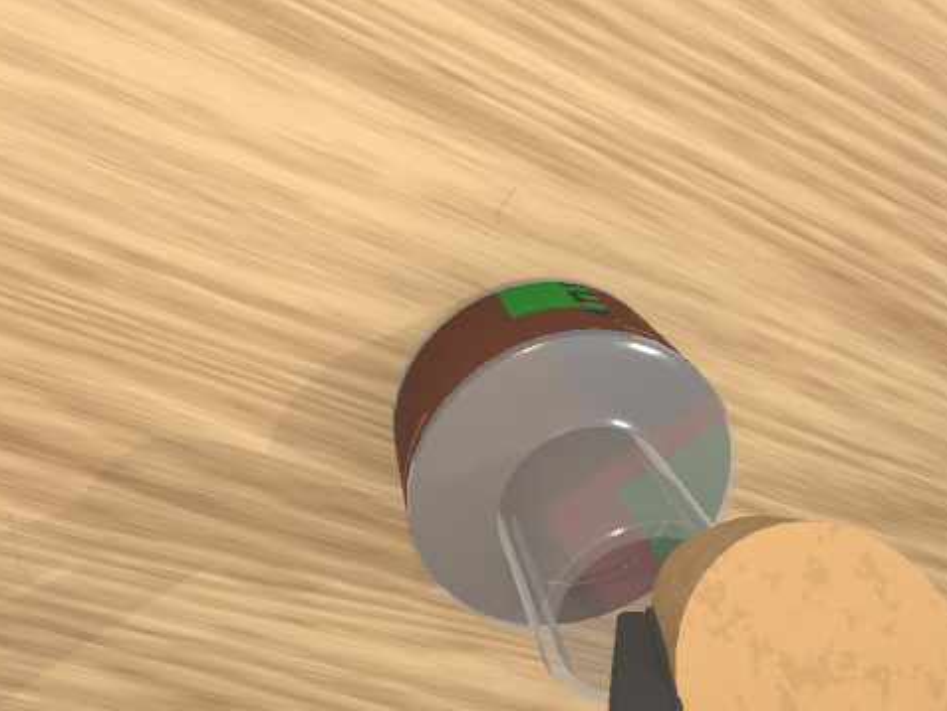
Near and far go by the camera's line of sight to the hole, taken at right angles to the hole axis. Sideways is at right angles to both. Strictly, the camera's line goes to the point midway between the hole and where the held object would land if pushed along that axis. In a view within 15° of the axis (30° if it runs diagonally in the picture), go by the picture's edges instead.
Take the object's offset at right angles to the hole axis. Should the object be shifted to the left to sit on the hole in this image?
Yes
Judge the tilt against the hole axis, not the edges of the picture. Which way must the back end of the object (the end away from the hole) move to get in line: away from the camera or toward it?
Away from the camera
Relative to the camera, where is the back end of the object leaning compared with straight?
Toward the camera
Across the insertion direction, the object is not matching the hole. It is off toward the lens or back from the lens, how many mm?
Toward the lens, 7.2 mm.
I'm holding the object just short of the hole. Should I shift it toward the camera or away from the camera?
I should shift it away from the camera.
